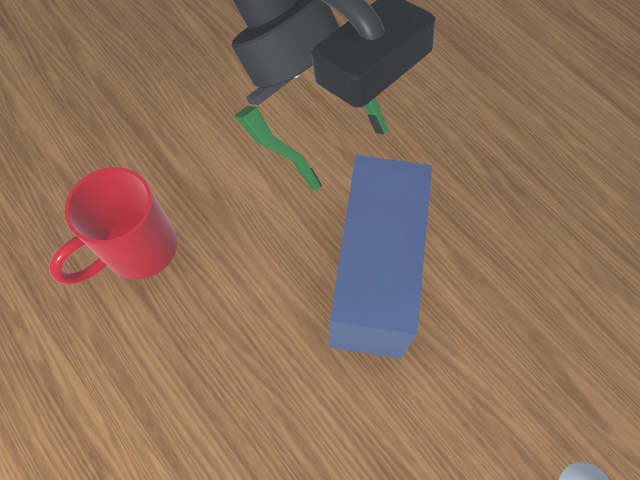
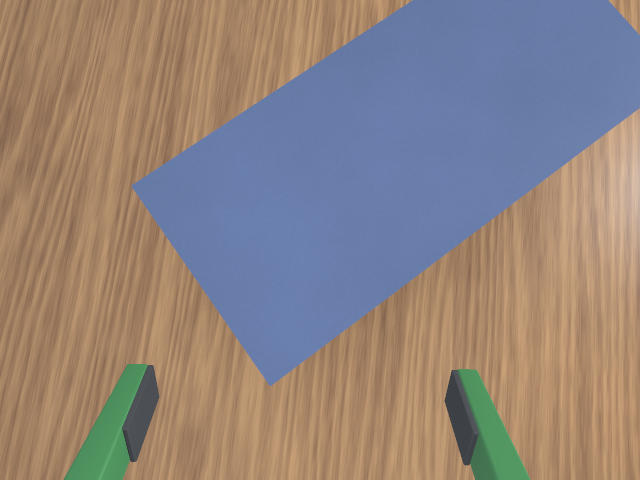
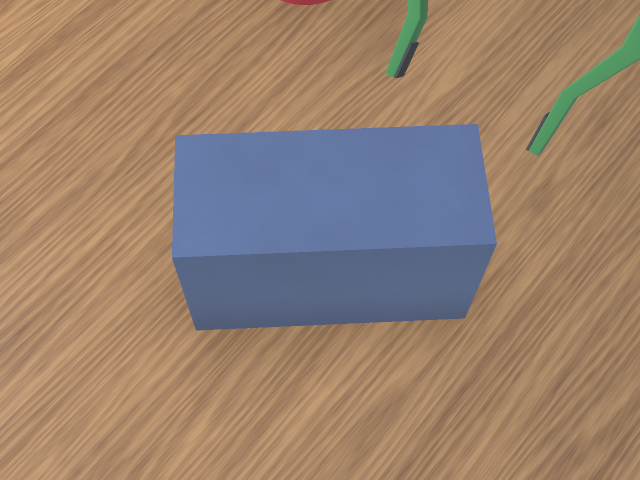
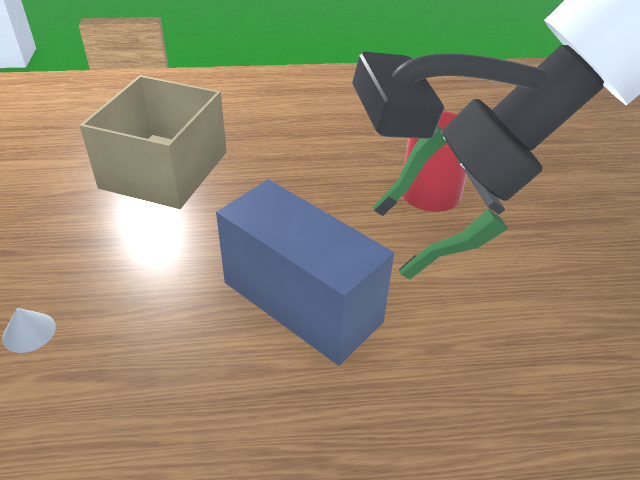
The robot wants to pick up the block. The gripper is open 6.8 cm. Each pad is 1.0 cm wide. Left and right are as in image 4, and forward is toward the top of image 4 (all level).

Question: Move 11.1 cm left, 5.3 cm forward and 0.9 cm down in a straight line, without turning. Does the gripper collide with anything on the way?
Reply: Yes
